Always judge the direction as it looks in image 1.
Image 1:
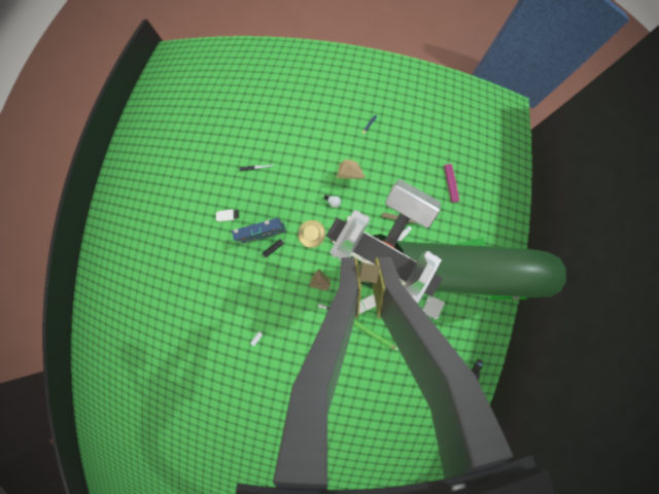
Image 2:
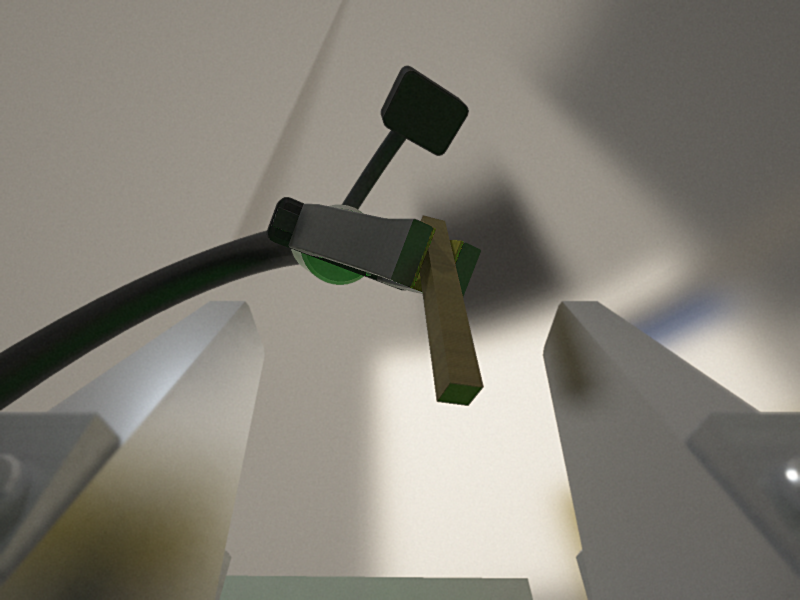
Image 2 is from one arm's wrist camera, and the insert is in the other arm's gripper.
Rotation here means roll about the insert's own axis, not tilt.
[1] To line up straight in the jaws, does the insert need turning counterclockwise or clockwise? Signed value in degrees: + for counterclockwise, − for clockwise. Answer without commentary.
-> 12
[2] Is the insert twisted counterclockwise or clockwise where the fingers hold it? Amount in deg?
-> Clockwise, 12 degrees
